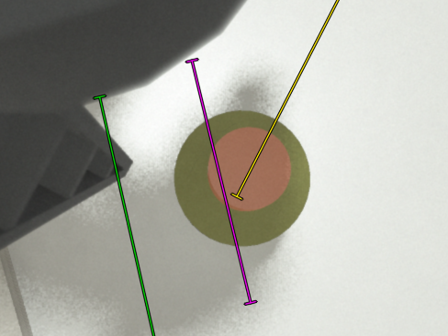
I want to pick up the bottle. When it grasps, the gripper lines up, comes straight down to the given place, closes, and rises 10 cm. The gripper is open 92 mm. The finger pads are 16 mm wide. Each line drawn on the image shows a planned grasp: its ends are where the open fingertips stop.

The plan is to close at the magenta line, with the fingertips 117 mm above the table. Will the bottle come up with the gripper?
Yes.
